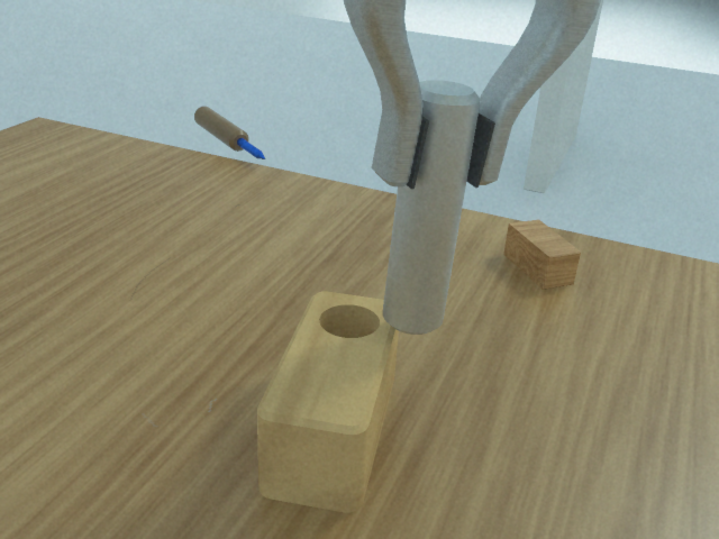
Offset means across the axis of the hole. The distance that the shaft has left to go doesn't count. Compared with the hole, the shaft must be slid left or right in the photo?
Left
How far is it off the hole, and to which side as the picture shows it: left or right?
19.6 mm to the right
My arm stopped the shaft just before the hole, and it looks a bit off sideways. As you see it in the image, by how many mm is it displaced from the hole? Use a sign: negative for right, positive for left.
-19.6 mm
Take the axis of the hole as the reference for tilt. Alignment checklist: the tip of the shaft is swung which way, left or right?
left
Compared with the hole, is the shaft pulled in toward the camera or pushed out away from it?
Pulled in
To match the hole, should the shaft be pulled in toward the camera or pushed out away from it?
Pushed out
